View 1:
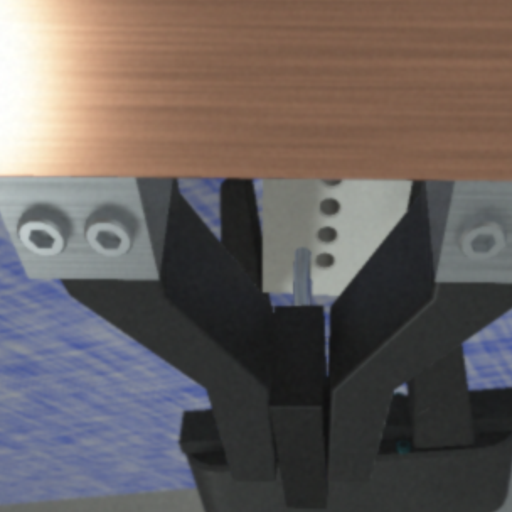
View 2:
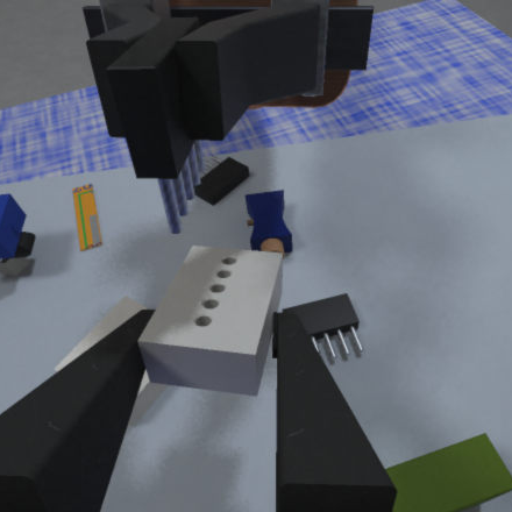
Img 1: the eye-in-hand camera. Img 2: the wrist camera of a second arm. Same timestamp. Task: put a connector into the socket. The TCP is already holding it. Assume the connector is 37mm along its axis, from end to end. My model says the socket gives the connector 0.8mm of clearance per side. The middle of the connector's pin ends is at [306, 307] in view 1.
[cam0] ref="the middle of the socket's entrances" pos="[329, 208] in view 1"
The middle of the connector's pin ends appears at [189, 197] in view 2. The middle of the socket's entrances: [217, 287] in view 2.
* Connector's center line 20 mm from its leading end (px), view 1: [304, 387]
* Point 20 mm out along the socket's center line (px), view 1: [330, 271]
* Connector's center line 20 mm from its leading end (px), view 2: [175, 122]
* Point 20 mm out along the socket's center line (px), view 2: [211, 232]
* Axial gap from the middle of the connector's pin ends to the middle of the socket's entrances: 30.6 mm
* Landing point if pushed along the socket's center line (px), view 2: [202, 286]
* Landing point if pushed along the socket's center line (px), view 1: [308, 207]

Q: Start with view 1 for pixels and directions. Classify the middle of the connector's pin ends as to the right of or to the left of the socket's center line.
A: Left

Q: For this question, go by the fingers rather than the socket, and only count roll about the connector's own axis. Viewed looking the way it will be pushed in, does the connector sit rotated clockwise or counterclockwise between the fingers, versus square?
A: counterclockwise

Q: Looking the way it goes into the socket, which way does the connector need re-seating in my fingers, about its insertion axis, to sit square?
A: Clockwise

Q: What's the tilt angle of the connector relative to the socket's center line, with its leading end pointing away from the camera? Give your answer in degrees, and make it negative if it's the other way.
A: -5

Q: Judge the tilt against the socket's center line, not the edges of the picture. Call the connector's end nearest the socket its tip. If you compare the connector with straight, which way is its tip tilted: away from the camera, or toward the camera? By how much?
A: Toward the camera, 5 degrees

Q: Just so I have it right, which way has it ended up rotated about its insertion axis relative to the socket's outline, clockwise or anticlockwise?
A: Anticlockwise

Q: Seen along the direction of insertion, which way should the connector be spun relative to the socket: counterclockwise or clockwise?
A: It should be spun clockwise.

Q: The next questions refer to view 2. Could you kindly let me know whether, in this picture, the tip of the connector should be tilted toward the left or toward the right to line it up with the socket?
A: The tip should be tilted toward the left.

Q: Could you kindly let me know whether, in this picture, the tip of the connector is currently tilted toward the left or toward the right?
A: The tip is tilted toward the right.

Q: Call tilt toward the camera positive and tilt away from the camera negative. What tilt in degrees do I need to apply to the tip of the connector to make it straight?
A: +4°

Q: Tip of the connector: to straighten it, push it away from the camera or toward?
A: Toward
